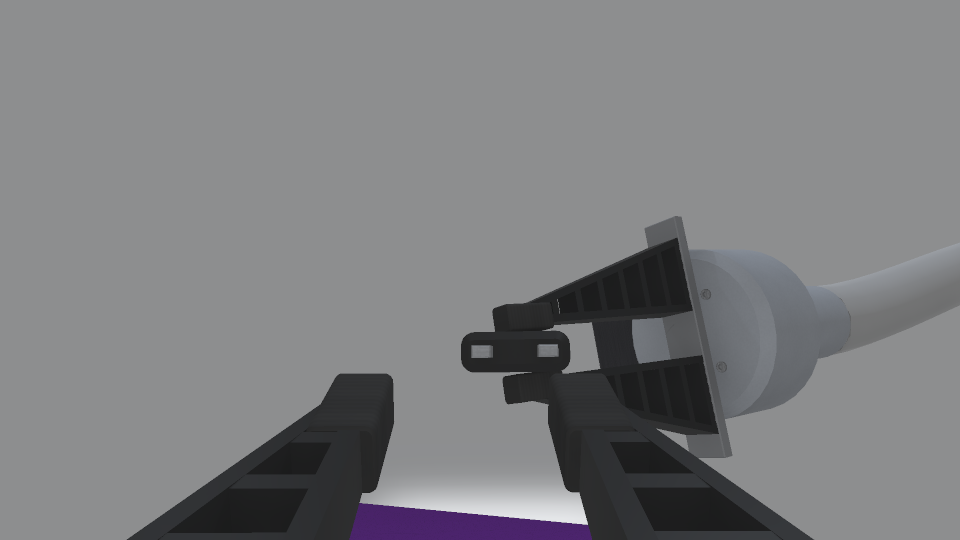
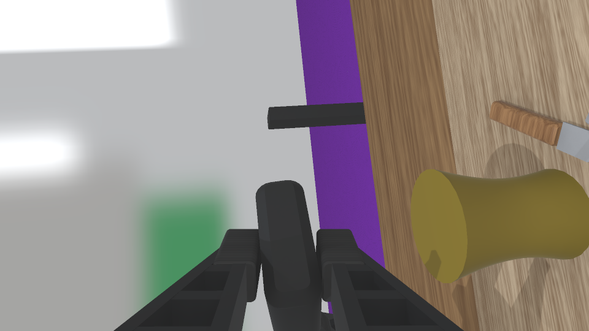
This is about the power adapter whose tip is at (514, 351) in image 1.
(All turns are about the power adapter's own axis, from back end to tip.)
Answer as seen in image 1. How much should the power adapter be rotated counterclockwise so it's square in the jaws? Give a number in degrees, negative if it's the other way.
+8
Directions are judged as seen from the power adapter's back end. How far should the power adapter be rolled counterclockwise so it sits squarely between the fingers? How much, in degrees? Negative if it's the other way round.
-8
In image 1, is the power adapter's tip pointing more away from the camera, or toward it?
Toward
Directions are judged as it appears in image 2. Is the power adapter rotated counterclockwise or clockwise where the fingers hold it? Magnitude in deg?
Counterclockwise, 8°
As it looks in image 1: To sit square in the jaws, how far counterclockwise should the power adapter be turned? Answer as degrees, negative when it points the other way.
+8
